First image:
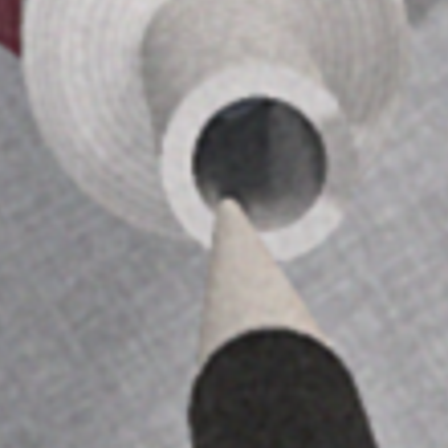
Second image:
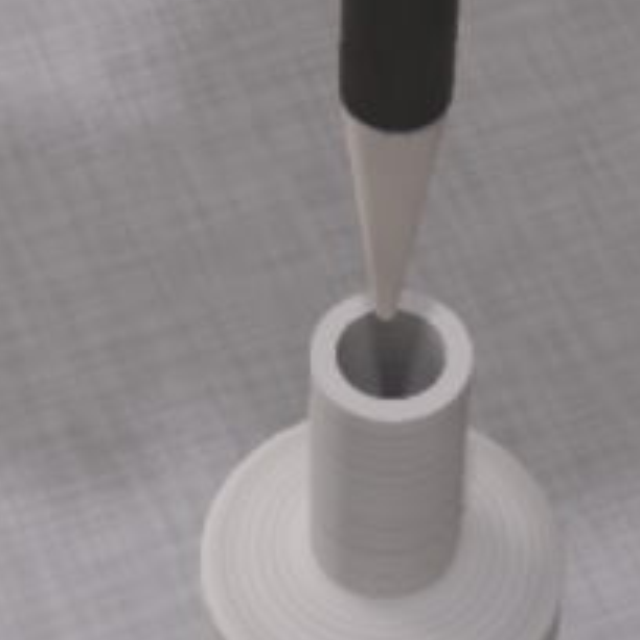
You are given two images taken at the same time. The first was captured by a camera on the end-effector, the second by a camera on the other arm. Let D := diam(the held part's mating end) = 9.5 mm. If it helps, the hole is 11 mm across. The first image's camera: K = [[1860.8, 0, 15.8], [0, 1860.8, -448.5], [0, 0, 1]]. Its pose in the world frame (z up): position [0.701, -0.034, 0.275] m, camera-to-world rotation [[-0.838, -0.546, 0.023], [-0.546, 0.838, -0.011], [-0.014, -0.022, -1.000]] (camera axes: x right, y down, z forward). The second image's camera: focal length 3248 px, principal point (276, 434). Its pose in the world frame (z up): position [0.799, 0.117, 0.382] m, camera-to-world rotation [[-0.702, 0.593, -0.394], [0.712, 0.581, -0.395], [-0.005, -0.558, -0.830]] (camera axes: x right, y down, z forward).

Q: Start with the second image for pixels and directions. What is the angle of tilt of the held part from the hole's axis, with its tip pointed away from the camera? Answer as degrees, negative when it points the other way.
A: +1.3

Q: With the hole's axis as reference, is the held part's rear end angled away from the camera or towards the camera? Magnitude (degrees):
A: 1.3 degrees towards

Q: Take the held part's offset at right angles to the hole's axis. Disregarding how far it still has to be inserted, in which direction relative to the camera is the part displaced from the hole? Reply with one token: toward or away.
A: toward

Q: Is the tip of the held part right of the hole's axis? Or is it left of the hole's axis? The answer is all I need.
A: left

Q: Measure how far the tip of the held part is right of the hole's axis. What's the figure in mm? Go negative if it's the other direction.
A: -0.6

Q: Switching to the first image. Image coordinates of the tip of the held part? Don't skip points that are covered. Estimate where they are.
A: (228, 212)

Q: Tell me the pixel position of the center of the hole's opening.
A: (259, 164)

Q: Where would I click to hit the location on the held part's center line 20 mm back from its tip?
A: (252, 319)

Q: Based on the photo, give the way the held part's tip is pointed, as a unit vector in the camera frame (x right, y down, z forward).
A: [0.04, 0.02, 1.00]

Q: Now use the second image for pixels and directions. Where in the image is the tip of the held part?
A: (386, 311)

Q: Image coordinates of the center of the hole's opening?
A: (391, 354)

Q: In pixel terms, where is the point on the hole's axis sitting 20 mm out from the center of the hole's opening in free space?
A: (396, 229)

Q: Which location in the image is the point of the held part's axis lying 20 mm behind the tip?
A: (391, 183)

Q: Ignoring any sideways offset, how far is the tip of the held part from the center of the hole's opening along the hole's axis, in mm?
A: 12.1 mm

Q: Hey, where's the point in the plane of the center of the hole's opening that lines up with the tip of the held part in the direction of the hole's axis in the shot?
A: (383, 384)

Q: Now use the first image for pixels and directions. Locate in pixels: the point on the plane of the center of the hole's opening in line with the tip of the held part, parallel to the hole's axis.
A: (213, 162)
